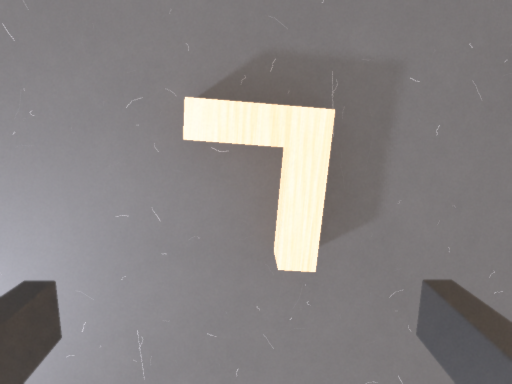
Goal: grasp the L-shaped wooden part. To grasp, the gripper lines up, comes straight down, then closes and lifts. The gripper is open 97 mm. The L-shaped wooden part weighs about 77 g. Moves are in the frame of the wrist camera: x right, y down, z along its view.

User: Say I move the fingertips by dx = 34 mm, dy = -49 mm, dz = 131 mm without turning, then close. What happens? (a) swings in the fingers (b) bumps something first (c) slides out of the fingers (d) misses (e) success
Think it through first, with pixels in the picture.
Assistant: Open fingertips: [228, 164] and [378, 165]
Their height above the table: 17 mm
Way in: clear.
The fingers overlap it by 15 mm from their tips.
Width at the pads: 24 mm
Once gripped, the pads press on it head-on.
Weight: about 77 g
Center of mass: [277, 163], 16 mm horizontally from the middle of where it's gripped
The pads can hold that.
Answer: e

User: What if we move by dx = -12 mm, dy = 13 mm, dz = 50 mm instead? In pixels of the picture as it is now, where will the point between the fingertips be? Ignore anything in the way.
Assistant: [216, 301]

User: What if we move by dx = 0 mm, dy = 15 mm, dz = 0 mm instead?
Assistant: [242, 365]

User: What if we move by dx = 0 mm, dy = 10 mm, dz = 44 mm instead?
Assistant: [246, 298]

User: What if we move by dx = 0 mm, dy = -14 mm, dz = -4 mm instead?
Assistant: [241, 261]
